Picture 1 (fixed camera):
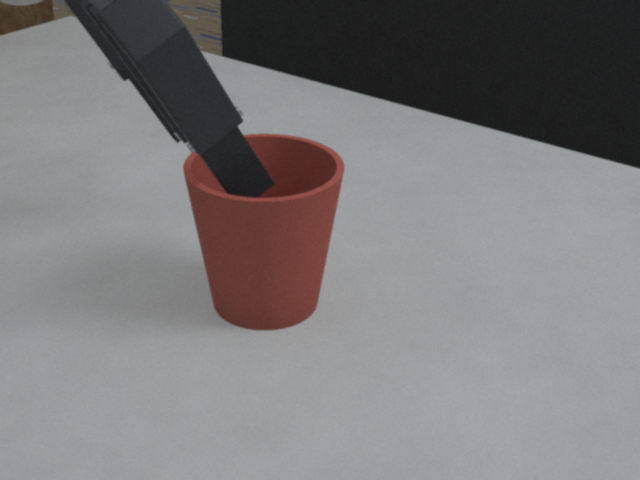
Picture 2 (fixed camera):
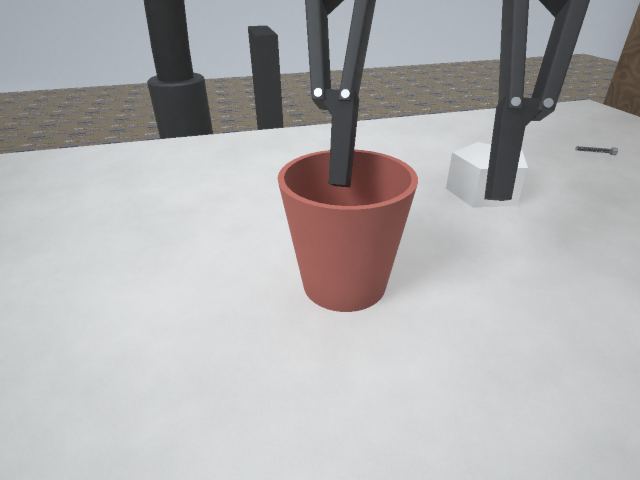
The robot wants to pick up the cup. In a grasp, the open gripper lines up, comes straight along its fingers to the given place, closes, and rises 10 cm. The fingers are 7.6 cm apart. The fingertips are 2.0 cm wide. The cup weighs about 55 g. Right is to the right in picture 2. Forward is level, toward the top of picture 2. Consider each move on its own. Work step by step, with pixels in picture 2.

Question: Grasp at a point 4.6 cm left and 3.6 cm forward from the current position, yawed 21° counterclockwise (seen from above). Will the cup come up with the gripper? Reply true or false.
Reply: Open fingertips: [271, 171] and [390, 162]
Their height above the table: 6.6 cm
Way in: clear.
The fingers overlap it by 1.0 cm from their tips.
They meet a corner or a slope.
That's too steep for friction to hold.
Answer: false

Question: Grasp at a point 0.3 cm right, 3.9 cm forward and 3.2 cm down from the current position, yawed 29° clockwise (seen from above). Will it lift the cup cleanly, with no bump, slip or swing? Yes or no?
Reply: Open fingertips: [359, 191] and [456, 227]
Their height above the table: 3.4 cm
Way in: clear.
Between the pads: nothing. They close 1.6 cm to the side of it.
Answer: No
